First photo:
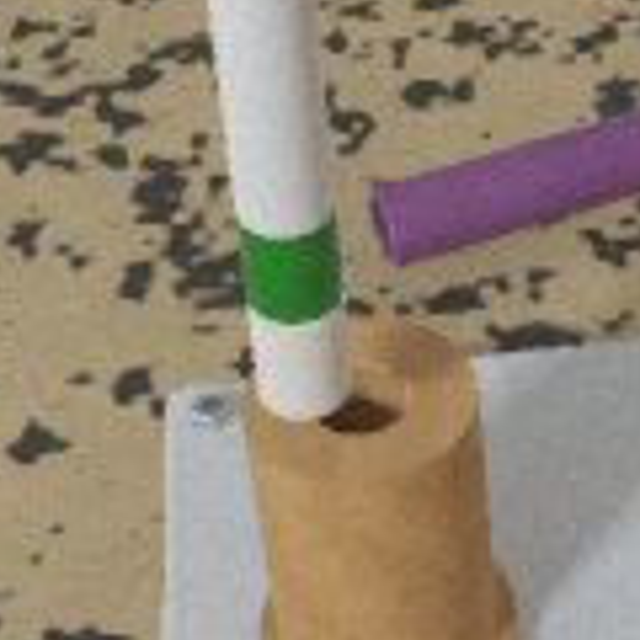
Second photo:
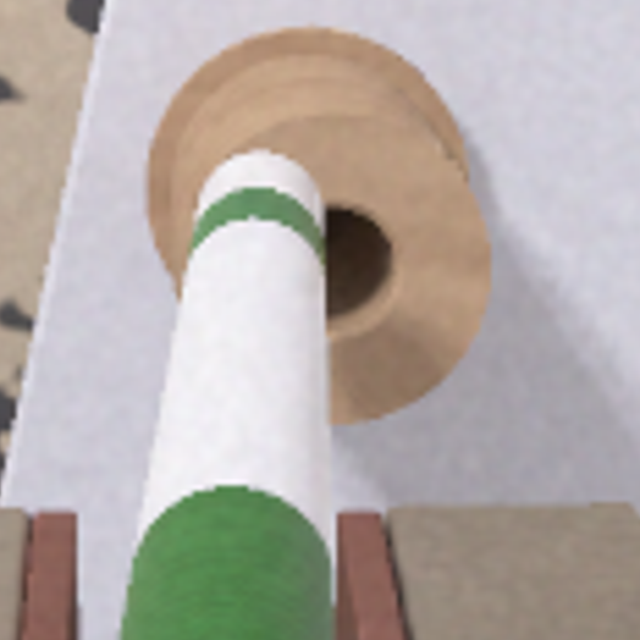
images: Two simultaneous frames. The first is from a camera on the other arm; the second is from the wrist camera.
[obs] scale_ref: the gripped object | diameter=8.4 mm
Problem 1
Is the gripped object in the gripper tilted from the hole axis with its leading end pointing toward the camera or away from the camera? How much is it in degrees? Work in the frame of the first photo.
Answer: away, 3°
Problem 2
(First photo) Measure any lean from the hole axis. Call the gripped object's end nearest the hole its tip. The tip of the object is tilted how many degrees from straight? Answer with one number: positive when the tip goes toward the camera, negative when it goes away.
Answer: -3°
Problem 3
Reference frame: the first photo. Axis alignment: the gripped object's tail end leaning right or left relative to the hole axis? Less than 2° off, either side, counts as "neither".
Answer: neither
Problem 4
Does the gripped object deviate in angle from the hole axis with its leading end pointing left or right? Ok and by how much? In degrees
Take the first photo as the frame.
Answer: left, 1°
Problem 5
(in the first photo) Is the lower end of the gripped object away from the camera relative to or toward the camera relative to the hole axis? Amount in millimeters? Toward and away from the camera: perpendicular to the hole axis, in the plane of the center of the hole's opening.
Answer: toward, 6.3 mm
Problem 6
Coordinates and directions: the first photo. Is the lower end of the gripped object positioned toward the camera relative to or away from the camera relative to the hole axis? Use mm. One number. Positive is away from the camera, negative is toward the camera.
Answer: -6.3
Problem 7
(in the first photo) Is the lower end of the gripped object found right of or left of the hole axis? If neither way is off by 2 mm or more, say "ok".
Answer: left
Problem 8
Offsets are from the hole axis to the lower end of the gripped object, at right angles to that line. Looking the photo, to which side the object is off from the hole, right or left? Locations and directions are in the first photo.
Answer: Left
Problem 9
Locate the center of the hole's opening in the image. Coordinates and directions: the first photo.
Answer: (359, 397)
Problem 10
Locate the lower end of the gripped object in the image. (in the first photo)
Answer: (305, 392)
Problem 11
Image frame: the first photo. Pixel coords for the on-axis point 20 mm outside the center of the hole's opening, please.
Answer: (339, 238)
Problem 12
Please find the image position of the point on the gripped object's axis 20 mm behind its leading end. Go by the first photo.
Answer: (288, 232)
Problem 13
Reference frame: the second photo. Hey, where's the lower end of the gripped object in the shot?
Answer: (260, 210)
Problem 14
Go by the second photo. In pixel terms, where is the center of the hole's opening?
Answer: (333, 271)
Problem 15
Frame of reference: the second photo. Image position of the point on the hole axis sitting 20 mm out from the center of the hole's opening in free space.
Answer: (353, 334)
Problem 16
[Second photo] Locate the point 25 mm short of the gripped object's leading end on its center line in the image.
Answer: (254, 294)
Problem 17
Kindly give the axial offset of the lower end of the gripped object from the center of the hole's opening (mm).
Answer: 7.8 mm
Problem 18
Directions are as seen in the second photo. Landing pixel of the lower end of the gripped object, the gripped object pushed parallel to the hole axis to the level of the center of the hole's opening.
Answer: (256, 190)
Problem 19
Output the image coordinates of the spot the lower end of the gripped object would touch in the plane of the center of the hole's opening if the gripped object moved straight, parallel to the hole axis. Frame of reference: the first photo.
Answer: (314, 452)
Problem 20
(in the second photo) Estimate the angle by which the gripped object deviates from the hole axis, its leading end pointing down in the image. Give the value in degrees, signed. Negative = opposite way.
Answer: -1
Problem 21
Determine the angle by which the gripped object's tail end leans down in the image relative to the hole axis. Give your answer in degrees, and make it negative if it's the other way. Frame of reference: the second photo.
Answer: +1
